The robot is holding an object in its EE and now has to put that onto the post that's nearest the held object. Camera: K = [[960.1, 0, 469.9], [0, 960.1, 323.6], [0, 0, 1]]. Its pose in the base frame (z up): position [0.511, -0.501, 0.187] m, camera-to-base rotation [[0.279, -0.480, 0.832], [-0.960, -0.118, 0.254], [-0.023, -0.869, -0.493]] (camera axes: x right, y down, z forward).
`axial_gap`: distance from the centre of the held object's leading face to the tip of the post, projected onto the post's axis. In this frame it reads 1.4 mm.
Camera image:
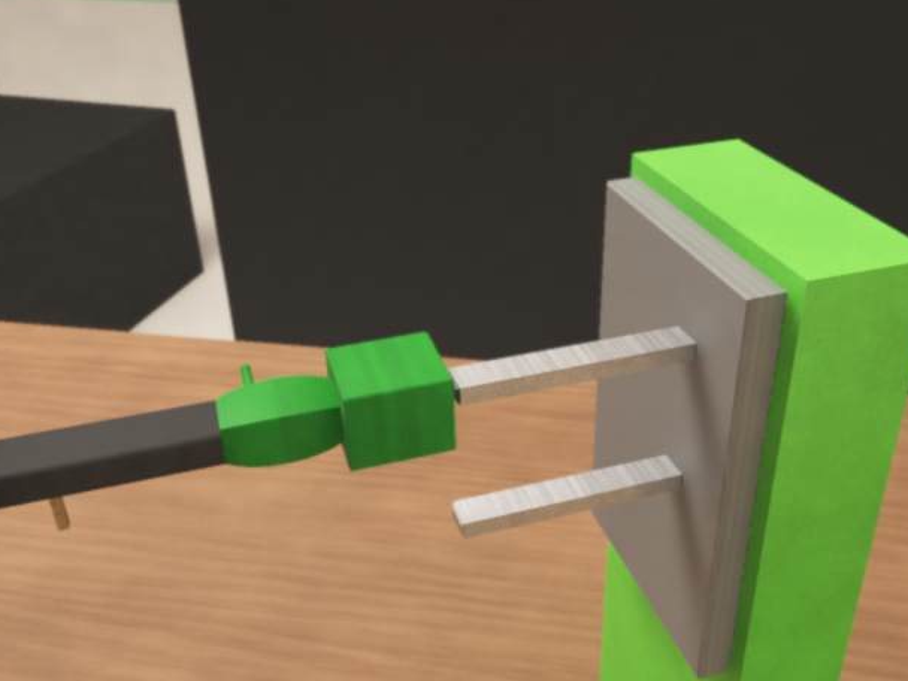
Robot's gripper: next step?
It's lined up and straight, so push it straight on.

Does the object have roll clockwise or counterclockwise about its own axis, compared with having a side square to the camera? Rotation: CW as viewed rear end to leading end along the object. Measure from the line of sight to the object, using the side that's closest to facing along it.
clockwise

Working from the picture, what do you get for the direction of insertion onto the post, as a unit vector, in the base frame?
[0.55, -0.83, 0.00]

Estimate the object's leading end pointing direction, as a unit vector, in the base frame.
[0.55, -0.83, 0.00]

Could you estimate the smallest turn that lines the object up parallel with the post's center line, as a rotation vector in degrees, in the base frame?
[0, 0, 0]
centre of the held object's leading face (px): (441,389)
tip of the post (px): (451,387)
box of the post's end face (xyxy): [446, 373, 456, 401]
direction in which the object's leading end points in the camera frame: [0.95, -0.17, 0.25]
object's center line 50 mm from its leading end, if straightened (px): (28,468)
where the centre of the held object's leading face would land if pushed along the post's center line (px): (451,387)
